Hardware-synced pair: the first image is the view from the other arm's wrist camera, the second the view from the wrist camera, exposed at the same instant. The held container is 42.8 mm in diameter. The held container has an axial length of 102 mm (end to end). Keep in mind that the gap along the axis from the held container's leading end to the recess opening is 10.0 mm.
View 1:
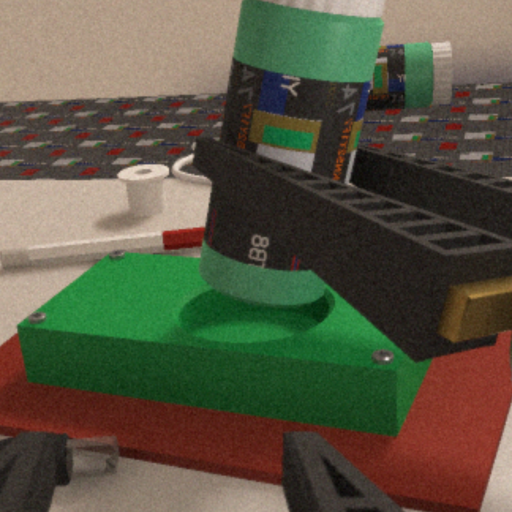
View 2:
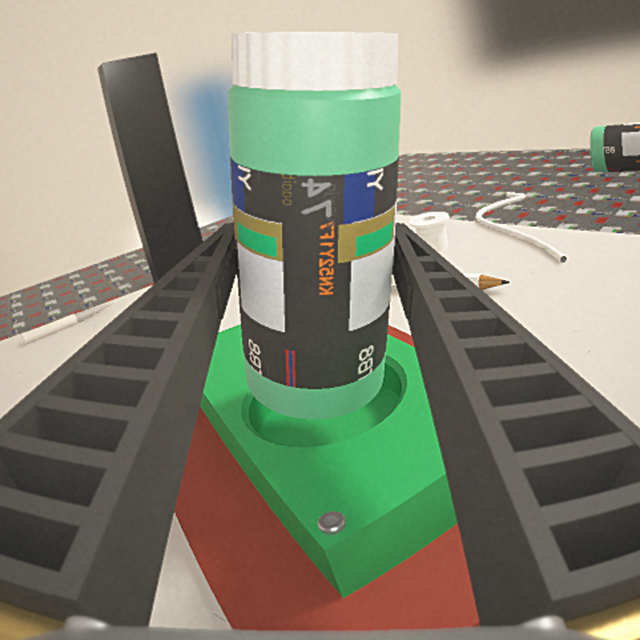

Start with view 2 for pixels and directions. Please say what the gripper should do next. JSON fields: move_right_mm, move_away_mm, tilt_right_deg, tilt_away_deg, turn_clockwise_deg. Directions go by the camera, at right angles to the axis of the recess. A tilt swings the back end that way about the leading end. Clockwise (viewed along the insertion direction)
{"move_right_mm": 1.4, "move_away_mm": 5.7, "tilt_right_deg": -11, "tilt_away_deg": 9, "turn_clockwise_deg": 0}
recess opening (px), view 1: (252, 305)
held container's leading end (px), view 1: (260, 284)
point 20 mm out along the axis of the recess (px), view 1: (248, 251)
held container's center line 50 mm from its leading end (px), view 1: (288, 137)
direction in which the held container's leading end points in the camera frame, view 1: [-0.14, 0.90, 0.42]
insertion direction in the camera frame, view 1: [0.11, 0.89, 0.44]
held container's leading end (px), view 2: (314, 377)
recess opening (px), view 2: (322, 391)
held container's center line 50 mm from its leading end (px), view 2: (314, 231)
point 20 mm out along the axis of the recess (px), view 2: (309, 341)
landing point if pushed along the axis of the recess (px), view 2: (321, 402)
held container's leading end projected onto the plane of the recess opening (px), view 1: (262, 310)
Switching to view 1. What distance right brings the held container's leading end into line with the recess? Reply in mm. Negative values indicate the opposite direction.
-3
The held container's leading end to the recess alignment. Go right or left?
left
